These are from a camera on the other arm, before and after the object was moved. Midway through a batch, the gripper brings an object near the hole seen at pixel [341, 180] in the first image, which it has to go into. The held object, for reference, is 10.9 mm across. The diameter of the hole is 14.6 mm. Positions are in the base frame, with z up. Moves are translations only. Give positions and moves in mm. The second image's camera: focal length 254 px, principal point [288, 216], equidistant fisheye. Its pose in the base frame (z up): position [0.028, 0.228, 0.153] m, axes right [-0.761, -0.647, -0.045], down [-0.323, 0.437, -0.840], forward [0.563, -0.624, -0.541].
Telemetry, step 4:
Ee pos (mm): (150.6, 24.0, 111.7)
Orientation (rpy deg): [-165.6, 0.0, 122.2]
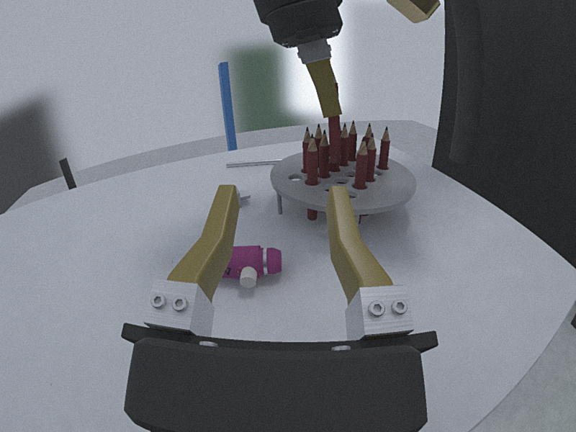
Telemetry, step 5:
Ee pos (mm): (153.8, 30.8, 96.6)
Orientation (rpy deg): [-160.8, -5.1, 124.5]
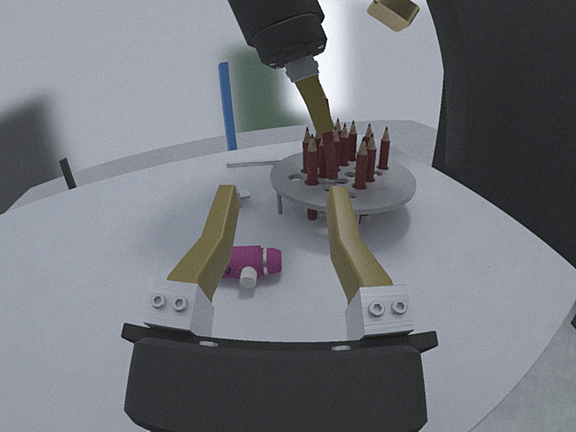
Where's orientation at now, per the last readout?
[-160.8, -5.1, 124.5]
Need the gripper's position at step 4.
(150.6, 24.0, 111.7)
